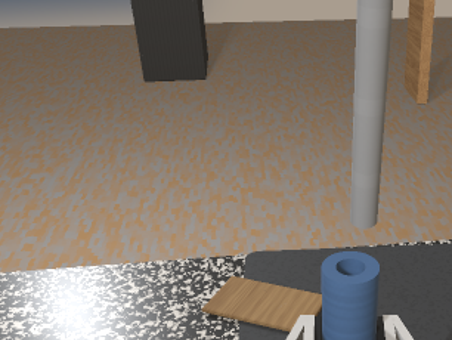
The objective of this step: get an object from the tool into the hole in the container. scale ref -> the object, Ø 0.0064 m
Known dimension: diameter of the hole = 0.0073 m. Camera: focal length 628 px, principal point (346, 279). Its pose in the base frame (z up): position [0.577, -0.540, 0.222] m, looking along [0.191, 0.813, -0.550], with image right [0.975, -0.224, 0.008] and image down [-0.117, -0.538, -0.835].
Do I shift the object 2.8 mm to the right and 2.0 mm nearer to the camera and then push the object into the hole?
No. That move goes the wrong way. Swing the object's rear end 10° further from the camera, pivoting on its leading end. Shift the object 2.8 mm to the left and 2.0 mm nearer to the camera. Then push it straight in.
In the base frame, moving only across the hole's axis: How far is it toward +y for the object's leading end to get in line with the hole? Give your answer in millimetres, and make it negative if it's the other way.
-1.2
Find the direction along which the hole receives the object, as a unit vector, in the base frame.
[0.00, 0.04, -1.00]
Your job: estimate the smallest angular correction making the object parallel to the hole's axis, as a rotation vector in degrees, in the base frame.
[-10, 2, 0]
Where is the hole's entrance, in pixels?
(350, 267)
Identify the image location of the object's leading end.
(363, 219)
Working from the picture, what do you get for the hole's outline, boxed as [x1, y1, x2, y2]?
[335, 258, 365, 275]
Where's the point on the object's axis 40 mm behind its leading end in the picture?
(372, 56)
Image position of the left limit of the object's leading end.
(350, 219)
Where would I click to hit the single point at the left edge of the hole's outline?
(335, 266)
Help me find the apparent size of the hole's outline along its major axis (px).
30 px
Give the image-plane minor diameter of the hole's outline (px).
17 px
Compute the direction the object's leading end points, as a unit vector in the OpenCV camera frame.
[-0.02, 0.70, 0.72]
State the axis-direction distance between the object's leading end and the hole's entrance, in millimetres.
12.1 mm
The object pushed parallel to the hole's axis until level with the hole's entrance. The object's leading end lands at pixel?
(362, 262)
